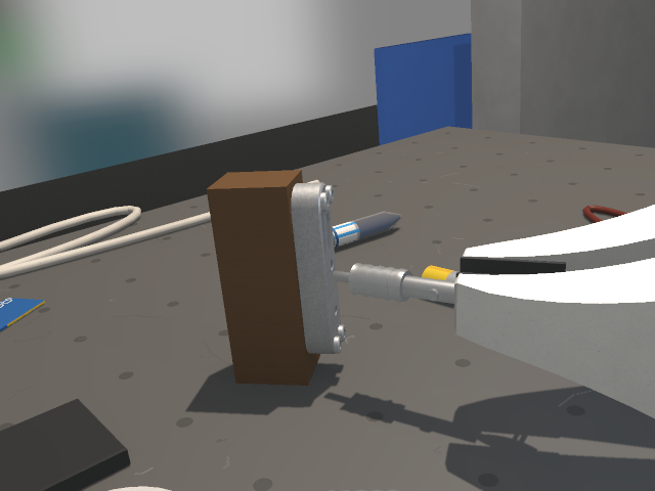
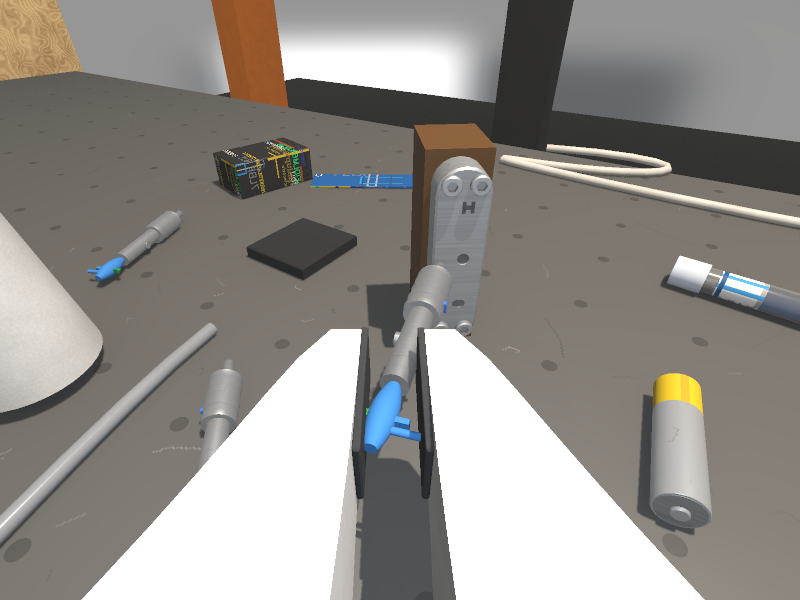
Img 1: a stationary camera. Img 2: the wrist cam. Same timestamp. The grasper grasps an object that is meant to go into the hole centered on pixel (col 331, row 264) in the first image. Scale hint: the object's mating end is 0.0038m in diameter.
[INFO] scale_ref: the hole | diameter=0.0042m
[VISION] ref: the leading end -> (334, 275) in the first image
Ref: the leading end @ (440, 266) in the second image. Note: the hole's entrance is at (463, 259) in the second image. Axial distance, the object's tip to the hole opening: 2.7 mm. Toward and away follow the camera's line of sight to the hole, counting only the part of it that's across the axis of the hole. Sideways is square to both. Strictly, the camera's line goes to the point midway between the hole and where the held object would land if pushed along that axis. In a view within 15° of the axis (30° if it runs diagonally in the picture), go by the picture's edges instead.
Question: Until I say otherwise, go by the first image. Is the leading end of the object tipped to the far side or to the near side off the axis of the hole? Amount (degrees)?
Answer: Far side, 20°

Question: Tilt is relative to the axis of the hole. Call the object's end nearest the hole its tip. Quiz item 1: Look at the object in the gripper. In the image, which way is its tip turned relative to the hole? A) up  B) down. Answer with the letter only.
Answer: A

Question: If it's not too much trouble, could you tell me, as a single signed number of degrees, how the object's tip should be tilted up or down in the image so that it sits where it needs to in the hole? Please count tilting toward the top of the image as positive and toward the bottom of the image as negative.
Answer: -7°

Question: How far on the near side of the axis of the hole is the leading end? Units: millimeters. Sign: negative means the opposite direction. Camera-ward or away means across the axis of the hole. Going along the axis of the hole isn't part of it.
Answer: 8

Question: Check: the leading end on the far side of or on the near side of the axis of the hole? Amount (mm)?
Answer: Near side, 8 mm
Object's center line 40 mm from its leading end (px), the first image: (434, 289)
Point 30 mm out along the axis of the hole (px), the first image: (410, 264)
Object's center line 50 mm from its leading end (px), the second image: (402, 363)
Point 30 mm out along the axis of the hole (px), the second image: (484, 311)
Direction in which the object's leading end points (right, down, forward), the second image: [0.28, -0.55, 0.79]
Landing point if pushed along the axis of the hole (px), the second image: (438, 262)
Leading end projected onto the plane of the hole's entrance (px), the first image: (327, 275)

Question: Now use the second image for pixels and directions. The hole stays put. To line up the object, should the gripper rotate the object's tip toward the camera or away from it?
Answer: Rotate the tip 9° toward the camera.
